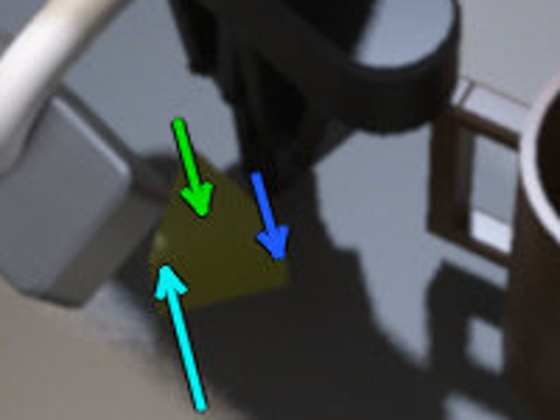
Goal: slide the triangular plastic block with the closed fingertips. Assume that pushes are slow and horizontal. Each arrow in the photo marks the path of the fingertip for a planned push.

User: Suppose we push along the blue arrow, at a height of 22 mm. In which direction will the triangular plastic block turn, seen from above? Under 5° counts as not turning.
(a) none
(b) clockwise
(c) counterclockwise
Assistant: b

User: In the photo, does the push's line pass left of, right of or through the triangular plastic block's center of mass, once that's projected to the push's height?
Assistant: Right of it

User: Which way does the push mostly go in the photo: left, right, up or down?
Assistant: down
